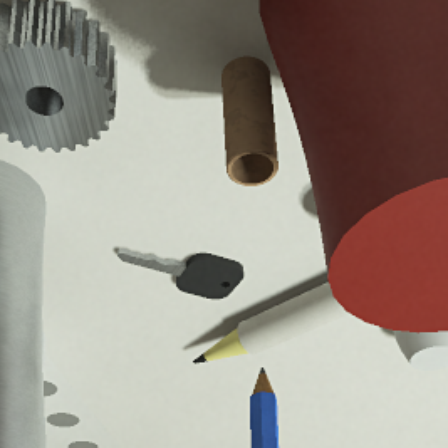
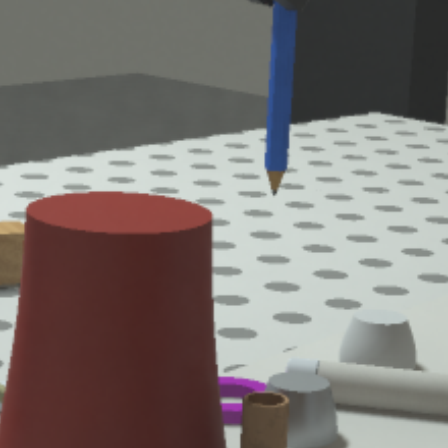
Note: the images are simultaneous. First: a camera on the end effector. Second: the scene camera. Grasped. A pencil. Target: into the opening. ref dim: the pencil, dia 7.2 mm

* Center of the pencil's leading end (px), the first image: (262, 368)
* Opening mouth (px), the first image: (252, 169)
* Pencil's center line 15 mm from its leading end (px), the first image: (264, 420)
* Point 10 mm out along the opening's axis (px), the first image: (254, 196)
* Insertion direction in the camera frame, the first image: [-0.05, -0.90, 0.43]
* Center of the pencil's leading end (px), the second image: (274, 195)
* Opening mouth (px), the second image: (266, 398)
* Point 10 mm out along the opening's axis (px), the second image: (267, 369)
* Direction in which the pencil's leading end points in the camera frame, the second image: [-0.05, 0.96, 0.27]
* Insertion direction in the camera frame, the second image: [-0.05, 0.97, 0.23]
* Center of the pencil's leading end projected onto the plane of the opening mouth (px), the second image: (262, 401)
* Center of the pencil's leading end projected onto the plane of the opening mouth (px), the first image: (248, 162)

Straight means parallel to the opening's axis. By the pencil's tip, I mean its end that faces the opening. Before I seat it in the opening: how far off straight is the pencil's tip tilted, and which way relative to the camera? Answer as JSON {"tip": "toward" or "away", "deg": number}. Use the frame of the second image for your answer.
{"tip": "away", "deg": 3}

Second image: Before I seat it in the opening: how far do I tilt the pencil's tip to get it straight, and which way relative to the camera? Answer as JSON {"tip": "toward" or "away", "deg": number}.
{"tip": "toward", "deg": 3}

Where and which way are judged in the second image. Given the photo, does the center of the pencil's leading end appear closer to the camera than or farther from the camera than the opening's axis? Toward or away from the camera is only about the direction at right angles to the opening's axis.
Closer

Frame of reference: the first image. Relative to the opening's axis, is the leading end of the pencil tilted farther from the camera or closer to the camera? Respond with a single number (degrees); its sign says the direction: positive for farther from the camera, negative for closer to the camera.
2
